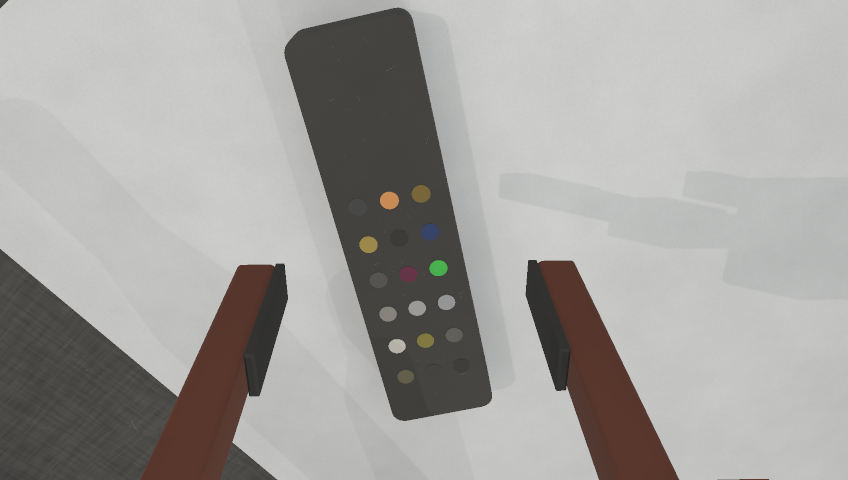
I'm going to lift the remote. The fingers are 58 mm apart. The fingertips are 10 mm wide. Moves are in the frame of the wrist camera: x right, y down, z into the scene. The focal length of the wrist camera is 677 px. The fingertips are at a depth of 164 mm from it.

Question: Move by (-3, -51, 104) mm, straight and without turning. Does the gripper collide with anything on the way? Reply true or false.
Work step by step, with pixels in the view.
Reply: Path of the gripper's tip: (407, 279) to (405, 134)
Height above the table: 107 mm to -9 mm
After 89 mm, a finger hits the remote at (322, 145).
Answer: true

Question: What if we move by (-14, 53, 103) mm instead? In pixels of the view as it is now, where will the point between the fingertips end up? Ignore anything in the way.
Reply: (377, 398)

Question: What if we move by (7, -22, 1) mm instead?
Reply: (434, 187)

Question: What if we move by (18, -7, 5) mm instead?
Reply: (480, 249)

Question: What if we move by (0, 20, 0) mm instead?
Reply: (407, 363)

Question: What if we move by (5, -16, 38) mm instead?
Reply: (426, 219)

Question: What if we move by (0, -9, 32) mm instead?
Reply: (409, 242)

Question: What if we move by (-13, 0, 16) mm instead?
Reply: (359, 275)
